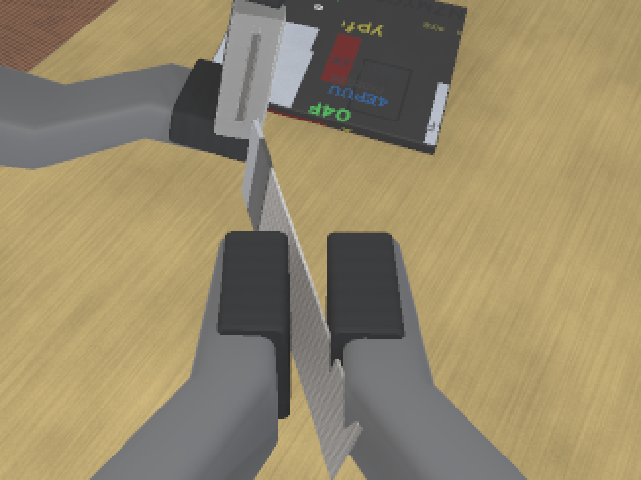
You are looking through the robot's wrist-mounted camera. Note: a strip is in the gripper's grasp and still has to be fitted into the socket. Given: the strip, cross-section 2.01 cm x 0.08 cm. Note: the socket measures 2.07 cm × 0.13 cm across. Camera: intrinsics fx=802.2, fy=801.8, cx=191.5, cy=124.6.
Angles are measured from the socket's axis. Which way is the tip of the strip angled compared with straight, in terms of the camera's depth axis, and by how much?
Toward the camera, 11°
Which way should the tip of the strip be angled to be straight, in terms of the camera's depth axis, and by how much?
Away from the camera, 11°
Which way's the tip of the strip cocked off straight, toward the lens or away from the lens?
Toward
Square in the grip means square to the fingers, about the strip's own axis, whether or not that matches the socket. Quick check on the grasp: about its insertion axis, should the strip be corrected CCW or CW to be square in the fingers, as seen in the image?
CCW
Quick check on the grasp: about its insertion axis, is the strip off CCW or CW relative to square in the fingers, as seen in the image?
CW
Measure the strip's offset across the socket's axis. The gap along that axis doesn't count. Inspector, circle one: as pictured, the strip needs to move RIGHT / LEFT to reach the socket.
Left
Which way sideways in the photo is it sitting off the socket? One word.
right
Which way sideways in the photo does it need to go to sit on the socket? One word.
left
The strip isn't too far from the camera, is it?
Yes, it is.
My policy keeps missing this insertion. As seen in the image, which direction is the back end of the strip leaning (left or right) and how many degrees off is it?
Right, 18 degrees
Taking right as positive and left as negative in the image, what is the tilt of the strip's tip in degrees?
-18°
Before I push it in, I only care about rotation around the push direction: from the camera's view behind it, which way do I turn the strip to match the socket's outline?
Clockwise
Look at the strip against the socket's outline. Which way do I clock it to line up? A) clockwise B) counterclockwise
A
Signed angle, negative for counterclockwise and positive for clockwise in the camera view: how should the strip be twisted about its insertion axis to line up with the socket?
4°
